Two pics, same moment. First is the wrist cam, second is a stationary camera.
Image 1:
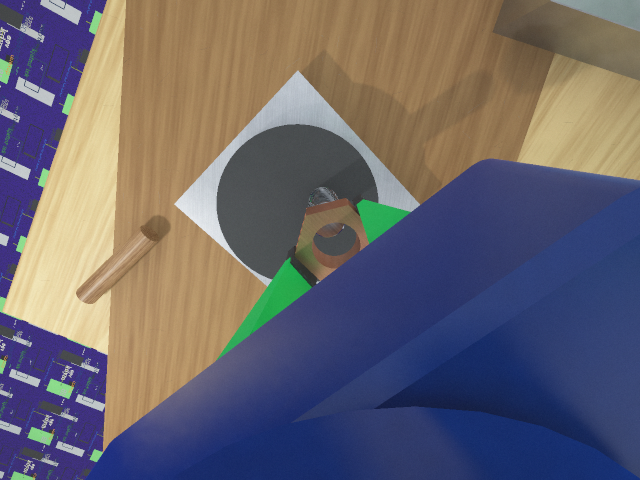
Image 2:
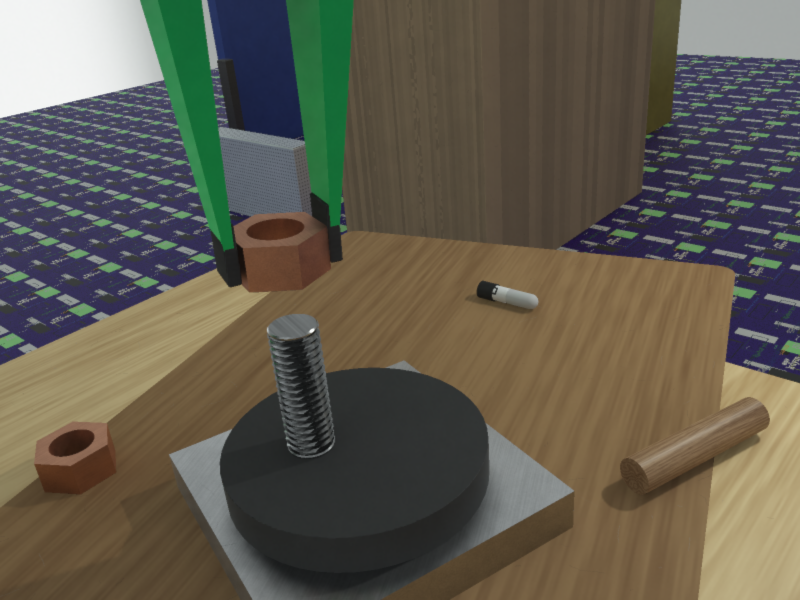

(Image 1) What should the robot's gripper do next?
Swing the held nut's rear end 2.1° right, pivoting on its leading end. Move the held nut 2.6 mm left and 2.8 mm up in the image. Then push it straight on.
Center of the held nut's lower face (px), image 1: (334, 235)
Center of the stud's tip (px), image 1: (327, 220)
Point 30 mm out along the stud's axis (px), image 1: (330, 232)
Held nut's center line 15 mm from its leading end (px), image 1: (335, 243)
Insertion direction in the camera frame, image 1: [-0.04, -0.28, 0.96]
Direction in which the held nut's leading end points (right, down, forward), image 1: [0.00, -0.29, 0.96]
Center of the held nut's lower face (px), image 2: (280, 272)
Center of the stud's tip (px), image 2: (292, 325)
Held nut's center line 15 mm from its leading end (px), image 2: (276, 240)
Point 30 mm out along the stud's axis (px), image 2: (282, 264)
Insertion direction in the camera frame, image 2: [0.08, 0.89, 0.45]
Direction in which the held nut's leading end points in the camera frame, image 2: [0.04, 0.89, 0.46]
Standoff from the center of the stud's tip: 25.2 mm
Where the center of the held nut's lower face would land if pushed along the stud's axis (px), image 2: (289, 322)
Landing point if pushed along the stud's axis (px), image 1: (331, 224)
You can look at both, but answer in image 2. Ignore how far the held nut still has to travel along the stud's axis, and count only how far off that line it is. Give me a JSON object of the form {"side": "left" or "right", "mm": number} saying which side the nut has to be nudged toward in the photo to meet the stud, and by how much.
{"side": "right", "mm": 1.2}
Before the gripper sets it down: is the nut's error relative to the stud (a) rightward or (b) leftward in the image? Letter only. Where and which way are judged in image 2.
b
